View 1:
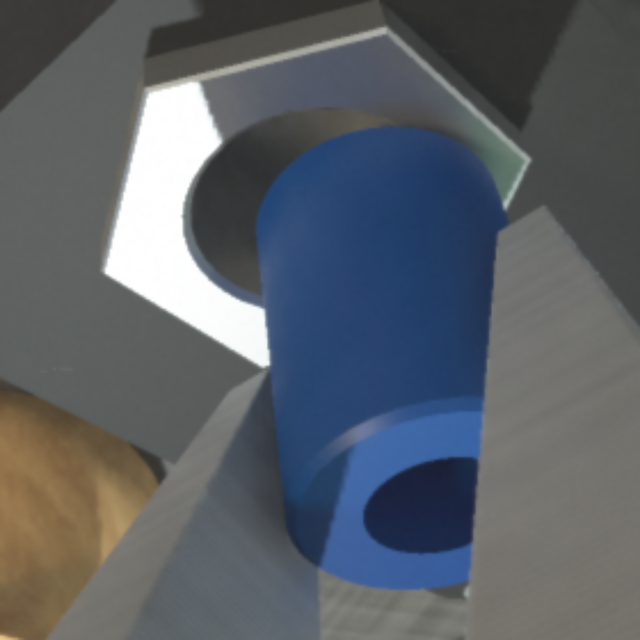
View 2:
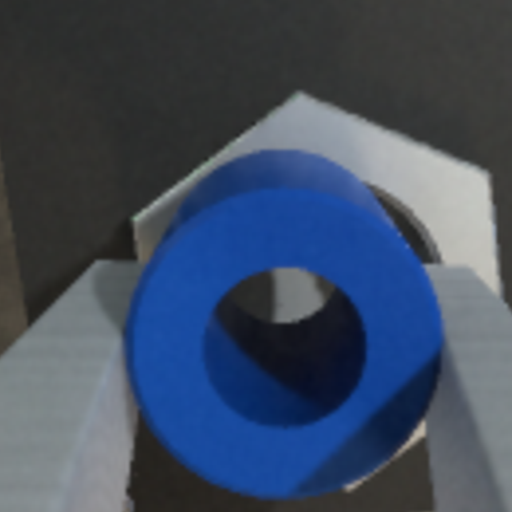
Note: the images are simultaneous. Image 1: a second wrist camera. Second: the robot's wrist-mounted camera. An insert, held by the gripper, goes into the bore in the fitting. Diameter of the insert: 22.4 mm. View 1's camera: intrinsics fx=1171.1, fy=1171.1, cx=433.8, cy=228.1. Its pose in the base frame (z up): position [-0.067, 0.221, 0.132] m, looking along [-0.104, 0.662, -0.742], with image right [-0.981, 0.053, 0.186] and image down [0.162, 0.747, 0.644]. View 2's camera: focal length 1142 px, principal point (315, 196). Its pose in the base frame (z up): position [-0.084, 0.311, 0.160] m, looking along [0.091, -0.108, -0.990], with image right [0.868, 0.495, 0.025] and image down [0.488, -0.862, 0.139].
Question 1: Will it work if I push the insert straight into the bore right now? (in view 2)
Not yet. Move the insert 4.2 mm right and 3.6 mm down in the image. Then slide it straight in.

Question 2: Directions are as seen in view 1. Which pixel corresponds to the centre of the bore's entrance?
(317, 217)

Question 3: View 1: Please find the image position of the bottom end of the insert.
(380, 226)

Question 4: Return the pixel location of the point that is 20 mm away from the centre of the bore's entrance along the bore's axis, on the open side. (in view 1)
(346, 381)

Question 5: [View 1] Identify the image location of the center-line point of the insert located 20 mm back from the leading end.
(416, 393)

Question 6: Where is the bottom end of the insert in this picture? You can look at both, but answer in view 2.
(280, 264)

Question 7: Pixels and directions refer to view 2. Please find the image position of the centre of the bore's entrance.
(324, 298)

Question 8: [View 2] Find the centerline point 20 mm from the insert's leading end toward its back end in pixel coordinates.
(283, 312)

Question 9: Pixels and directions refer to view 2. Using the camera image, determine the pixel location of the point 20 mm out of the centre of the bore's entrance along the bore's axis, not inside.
(332, 354)

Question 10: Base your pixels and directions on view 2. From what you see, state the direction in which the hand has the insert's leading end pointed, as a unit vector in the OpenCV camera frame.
[-0.04, -0.13, 0.99]

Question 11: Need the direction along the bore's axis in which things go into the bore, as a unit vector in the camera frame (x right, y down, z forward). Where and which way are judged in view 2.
[-0.03, -0.14, 0.99]

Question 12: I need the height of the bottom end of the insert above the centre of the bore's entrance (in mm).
1.3

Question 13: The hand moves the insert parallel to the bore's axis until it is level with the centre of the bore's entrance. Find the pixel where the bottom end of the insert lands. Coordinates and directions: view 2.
(280, 262)

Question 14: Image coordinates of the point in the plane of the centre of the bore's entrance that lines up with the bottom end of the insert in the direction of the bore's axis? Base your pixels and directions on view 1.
(378, 217)

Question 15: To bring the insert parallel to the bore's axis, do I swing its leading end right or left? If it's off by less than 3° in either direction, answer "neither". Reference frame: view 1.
neither

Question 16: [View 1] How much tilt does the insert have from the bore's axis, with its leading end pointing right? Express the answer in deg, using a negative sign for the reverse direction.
1
